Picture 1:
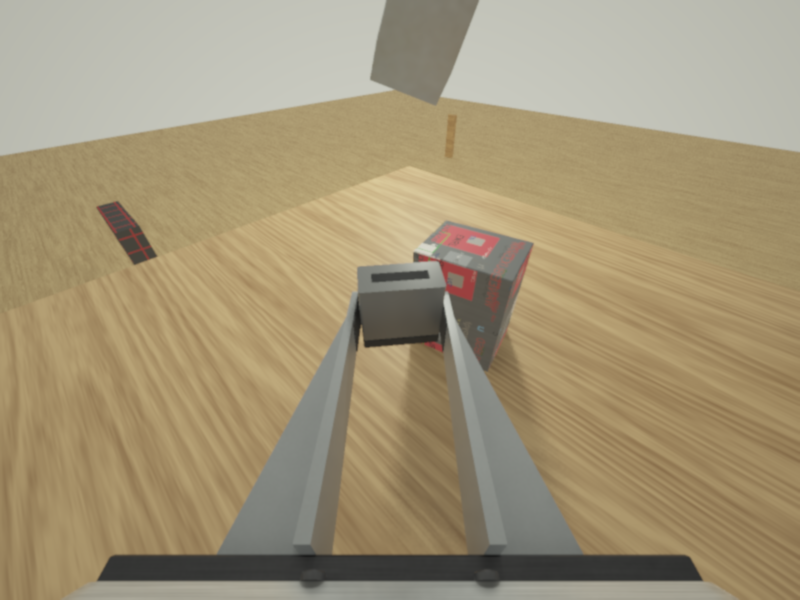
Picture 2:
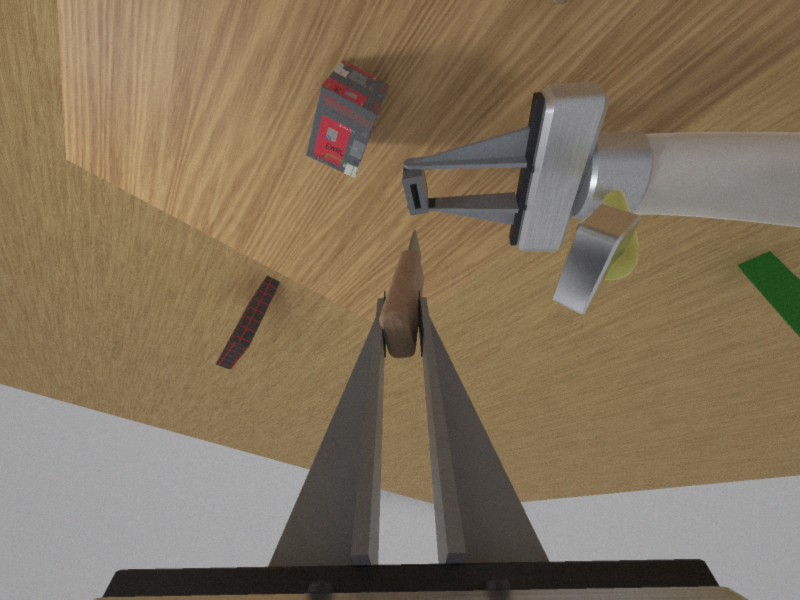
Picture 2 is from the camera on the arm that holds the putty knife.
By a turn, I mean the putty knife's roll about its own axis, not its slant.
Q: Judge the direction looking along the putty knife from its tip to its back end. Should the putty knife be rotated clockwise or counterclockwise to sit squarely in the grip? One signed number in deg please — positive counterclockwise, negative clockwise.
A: 12

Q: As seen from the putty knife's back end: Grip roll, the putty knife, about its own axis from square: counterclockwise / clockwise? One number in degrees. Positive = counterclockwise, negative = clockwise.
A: 12

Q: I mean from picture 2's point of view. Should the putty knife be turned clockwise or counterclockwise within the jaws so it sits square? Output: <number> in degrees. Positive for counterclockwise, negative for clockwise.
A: -12
